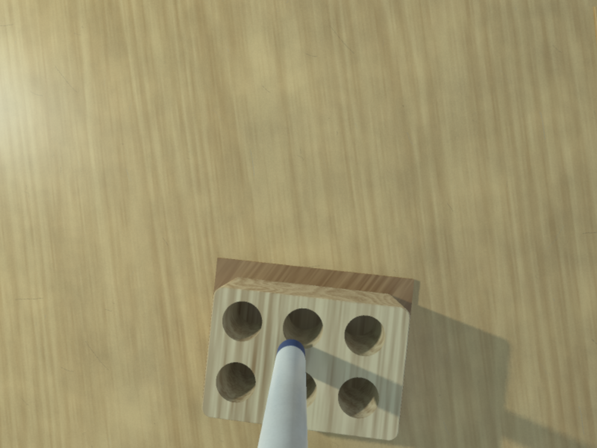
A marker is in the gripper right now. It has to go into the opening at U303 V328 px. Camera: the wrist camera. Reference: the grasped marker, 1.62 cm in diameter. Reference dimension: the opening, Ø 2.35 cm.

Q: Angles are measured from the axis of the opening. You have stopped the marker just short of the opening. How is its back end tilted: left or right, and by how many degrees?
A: Right, 2°
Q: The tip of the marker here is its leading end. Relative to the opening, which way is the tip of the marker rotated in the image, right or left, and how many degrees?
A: Left, 2 degrees
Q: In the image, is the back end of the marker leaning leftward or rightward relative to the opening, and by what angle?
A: Rightward, 2°
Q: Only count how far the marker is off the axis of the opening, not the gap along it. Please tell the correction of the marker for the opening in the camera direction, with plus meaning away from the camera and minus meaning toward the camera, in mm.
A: -15.0 mm
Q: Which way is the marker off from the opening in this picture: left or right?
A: left
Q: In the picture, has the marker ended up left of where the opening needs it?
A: Yes
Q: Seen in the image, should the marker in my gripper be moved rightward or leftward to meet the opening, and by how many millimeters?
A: Rightward, 4.1 mm
